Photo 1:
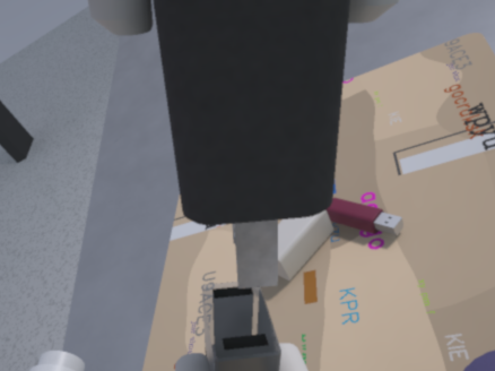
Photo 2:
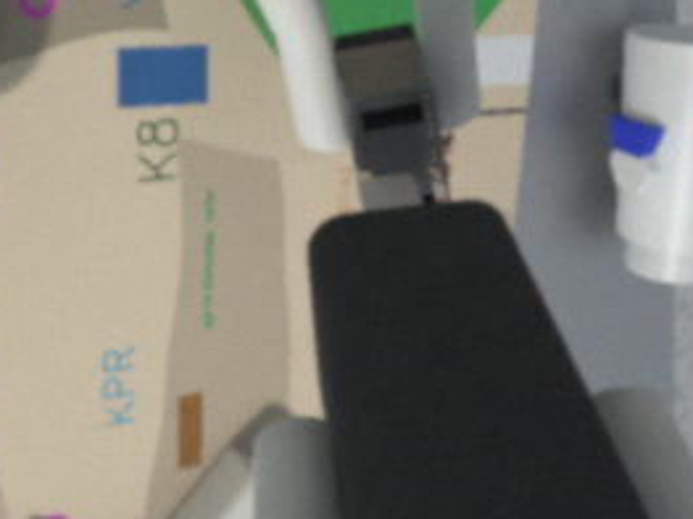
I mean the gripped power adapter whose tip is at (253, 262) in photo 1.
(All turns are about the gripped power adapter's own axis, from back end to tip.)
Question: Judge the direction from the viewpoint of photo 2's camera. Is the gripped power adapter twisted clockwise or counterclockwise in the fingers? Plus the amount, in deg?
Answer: 0°
